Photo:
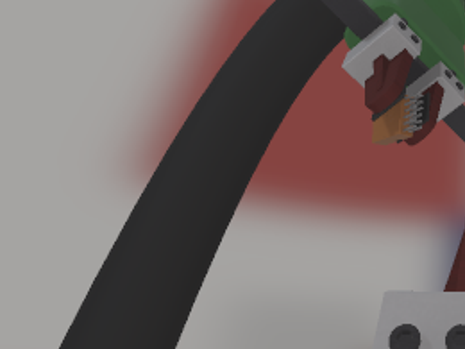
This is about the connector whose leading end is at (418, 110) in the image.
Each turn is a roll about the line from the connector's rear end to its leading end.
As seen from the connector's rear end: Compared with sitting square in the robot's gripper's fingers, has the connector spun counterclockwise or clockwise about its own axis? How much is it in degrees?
31° clockwise
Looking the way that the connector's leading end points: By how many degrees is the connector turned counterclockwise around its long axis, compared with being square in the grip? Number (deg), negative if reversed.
-31
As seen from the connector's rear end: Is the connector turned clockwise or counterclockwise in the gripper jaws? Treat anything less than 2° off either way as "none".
clockwise
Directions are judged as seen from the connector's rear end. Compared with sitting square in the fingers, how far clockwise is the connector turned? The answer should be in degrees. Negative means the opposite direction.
31
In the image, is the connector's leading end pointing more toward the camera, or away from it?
toward
